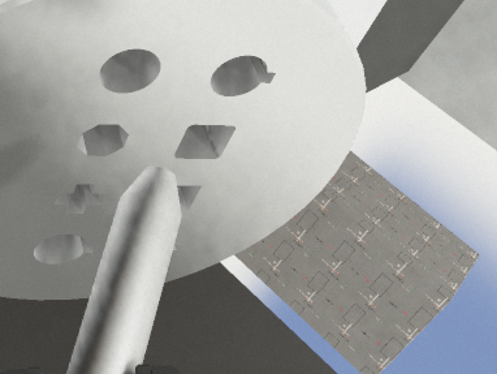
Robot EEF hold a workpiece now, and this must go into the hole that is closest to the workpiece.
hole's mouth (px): (130, 71)
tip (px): (160, 172)
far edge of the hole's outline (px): (135, 91)
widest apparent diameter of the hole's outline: 63 px
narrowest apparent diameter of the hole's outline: 42 px
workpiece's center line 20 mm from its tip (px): (128, 283)
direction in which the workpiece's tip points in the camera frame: [0.30, -0.86, 0.41]
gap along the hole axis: 25 mm
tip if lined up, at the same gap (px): (160, 171)
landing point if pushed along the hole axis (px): (130, 72)
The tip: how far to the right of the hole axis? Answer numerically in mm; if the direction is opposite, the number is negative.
0
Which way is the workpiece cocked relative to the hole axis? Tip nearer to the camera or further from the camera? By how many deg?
13° nearer
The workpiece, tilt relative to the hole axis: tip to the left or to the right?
right
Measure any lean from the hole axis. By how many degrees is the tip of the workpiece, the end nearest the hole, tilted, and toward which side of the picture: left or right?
31° to the right
